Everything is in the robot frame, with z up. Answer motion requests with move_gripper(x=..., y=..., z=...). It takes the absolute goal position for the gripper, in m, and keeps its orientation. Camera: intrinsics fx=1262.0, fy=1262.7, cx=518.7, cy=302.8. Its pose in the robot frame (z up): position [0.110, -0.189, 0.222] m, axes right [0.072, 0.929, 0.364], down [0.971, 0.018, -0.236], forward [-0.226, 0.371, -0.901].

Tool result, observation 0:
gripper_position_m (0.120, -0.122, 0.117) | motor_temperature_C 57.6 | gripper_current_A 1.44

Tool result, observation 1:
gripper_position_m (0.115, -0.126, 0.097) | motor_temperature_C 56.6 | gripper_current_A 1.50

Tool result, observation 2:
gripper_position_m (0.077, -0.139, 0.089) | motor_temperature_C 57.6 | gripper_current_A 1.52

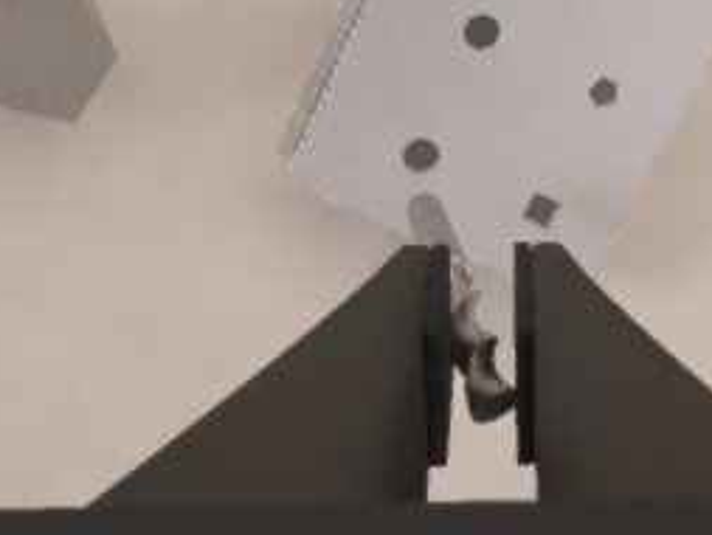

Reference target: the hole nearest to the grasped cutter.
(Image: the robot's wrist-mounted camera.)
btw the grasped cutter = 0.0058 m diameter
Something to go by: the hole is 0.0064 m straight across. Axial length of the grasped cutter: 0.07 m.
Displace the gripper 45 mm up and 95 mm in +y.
move_gripper(x=0.077, y=-0.044, z=0.134)

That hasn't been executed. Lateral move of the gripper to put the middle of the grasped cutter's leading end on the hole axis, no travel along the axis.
move_gripper(x=0.077, y=-0.139, z=0.089)
